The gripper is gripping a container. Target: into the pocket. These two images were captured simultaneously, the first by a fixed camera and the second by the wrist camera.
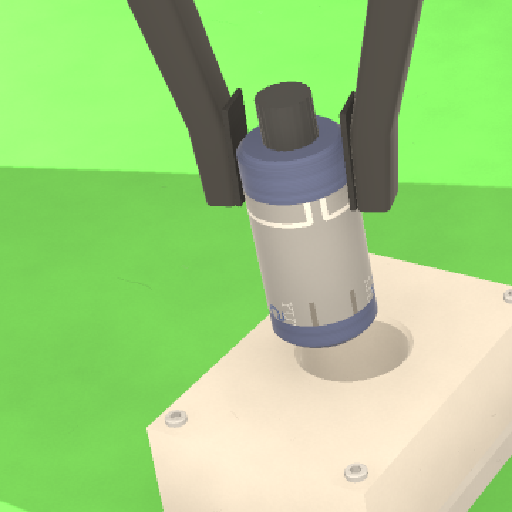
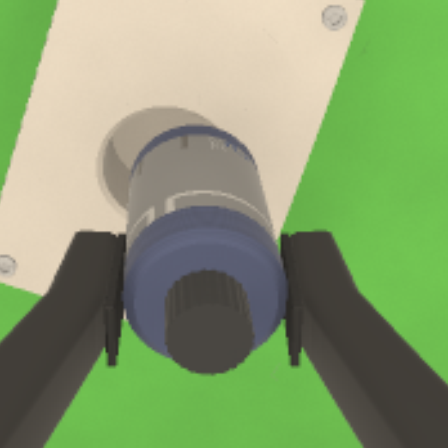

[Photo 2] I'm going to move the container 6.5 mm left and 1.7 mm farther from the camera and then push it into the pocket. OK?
Not yet. Swing the container's tail end 3° left, pivoting on its leading end. Then make that move, and push it straight in.
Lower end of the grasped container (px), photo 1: (325, 321)
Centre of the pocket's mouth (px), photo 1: (354, 346)
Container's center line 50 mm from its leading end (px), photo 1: (295, 159)
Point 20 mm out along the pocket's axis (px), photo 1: (346, 284)
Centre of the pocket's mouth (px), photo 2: (166, 170)
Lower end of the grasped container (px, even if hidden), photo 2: (194, 180)
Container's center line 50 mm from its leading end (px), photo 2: (204, 286)
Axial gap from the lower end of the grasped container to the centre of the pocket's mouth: 8.6 mm
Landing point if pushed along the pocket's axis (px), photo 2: (194, 165)
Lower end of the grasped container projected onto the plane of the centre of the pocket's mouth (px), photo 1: (329, 347)
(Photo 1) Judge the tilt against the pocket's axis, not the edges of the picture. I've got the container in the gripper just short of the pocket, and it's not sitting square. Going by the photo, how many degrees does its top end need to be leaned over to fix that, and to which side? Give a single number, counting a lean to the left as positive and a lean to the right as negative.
-3°
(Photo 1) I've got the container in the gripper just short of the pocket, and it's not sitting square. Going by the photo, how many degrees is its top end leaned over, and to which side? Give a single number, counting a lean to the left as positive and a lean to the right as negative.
3°
